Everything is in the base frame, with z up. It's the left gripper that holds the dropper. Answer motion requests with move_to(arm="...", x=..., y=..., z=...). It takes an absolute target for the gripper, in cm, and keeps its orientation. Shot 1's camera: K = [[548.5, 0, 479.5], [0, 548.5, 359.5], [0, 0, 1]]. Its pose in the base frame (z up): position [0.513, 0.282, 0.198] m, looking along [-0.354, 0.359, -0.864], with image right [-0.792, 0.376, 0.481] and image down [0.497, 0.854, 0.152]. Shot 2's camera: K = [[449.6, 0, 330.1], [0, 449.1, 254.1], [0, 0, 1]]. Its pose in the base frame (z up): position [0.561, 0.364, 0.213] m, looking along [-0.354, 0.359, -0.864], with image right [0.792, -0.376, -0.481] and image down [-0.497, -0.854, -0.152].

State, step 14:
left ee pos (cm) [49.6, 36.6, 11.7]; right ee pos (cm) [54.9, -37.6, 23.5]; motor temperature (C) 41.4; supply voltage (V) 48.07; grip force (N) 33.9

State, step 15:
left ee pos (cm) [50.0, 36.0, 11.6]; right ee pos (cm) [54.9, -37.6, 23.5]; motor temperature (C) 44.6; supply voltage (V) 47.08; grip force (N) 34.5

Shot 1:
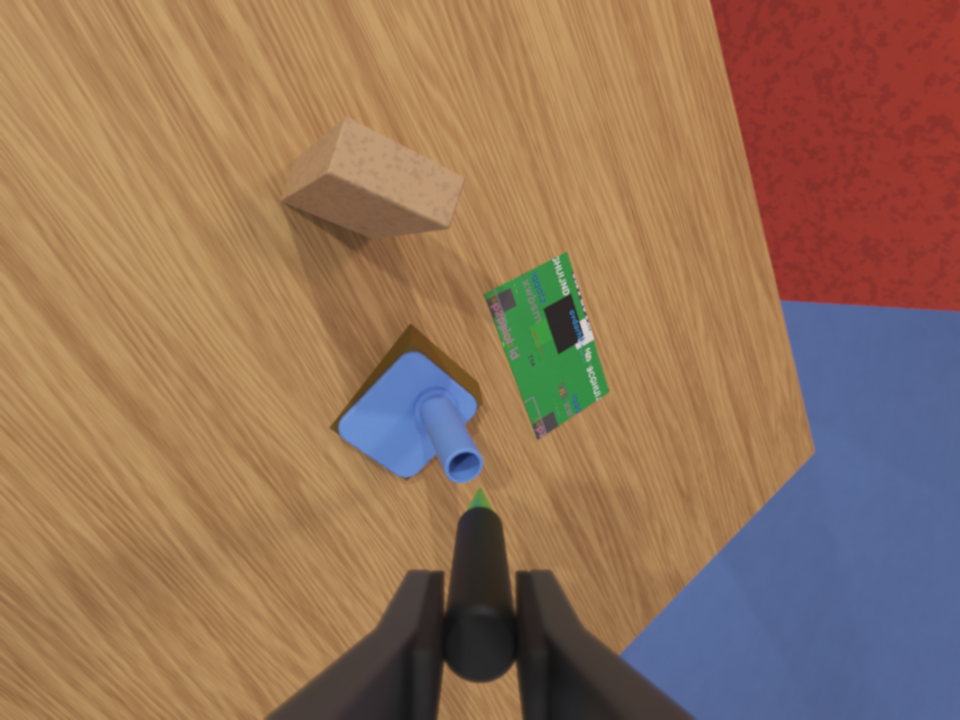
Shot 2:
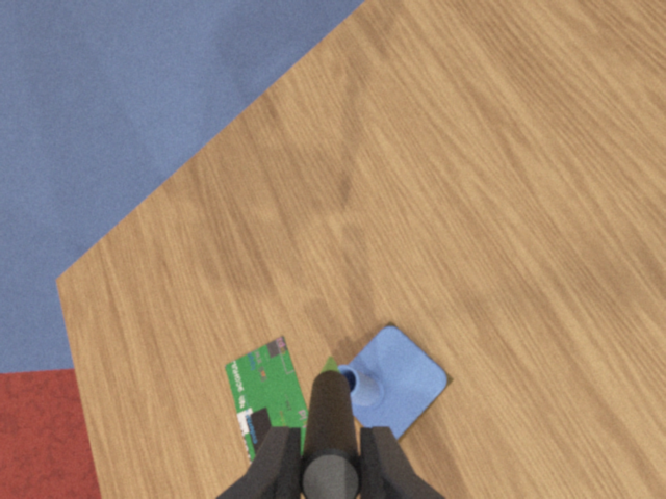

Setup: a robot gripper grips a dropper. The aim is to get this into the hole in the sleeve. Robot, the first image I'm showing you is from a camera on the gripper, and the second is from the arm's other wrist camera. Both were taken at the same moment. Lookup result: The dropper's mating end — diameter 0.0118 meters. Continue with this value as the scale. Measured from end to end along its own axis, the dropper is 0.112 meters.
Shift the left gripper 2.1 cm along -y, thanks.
move_to(arm="left", x=50.0, y=33.9, z=11.6)

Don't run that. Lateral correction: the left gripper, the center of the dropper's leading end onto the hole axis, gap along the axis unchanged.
move_to(arm="left", x=50.1, y=34.9, z=11.7)
